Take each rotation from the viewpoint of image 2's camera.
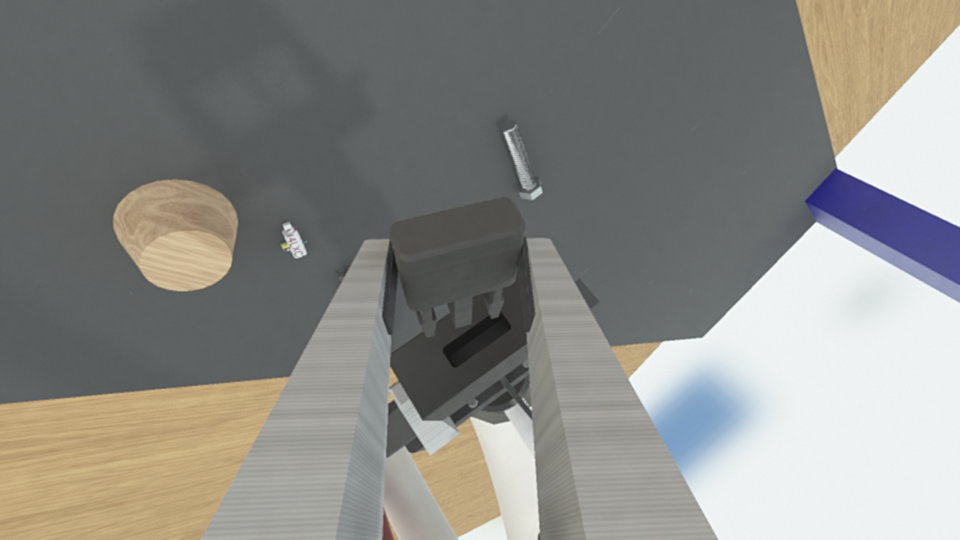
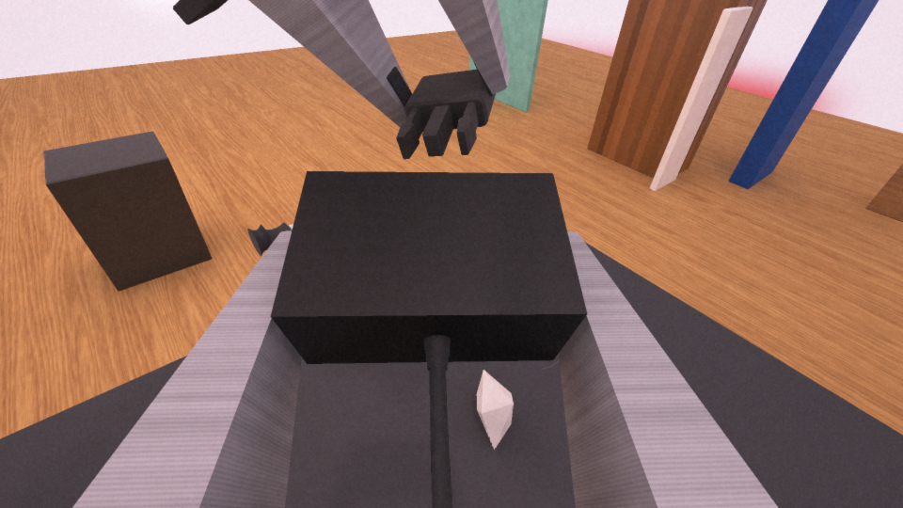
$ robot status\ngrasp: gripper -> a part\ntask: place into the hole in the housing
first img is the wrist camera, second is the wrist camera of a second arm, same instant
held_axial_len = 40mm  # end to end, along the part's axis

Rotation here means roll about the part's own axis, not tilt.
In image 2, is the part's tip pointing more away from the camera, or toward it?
toward
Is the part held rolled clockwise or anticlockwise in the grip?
clockwise
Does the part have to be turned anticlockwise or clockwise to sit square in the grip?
anticlockwise
